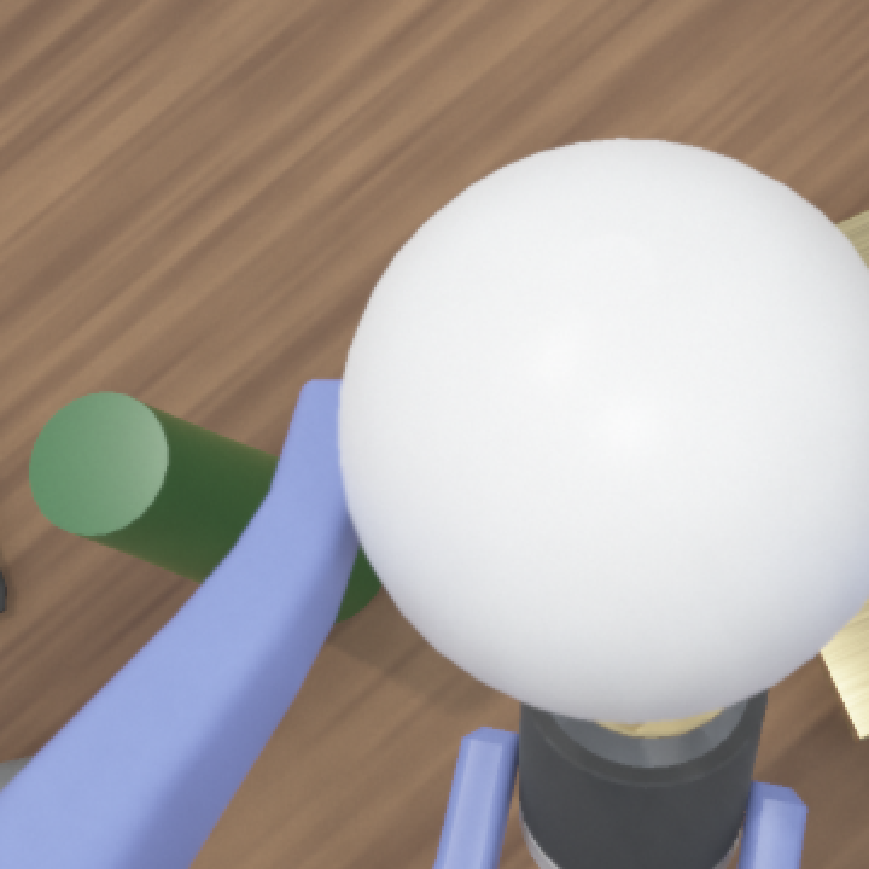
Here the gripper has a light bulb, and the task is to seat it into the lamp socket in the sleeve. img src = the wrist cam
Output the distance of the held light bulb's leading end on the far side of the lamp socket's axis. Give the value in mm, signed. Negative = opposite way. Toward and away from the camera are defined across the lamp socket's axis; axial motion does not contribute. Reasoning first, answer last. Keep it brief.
Leading end at (651, 636), lamp socket at (644, 673)
Gap along the axis ≈ 12.5 mm
Pushed straight in, it lands at (644, 696)
Its miss has a component of 22.9 px towards the camera
Scale that way ≈ 6.64 px/mm
Offset = 22.9 / 6.64 = 3.4 mm
Final answer: -3.4

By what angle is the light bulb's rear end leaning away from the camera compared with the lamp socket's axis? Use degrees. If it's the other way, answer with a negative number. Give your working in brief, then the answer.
Leading end at (651, 636)
50 mm back along its center line: (631, 458)
If it were straight, that would be at (684, 331)
The difference has a component of 113.2 px towards the camera
At about 7.28 px/mm, that's 113.2 / 7.28 = 15.5 mm
Its rear end leans asin(15.5 / 50) = 18° that way, so its leading end points away from the camera
Final answer: -18

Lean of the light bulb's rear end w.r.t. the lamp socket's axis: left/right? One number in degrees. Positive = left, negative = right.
4
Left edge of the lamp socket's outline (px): (540, 660)
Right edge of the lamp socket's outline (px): (749, 686)
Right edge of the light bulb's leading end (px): (748, 646)
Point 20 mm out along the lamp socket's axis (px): (655, 574)
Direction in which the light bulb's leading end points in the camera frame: [0.08, 0.53, 0.85]
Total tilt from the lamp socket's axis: 19°
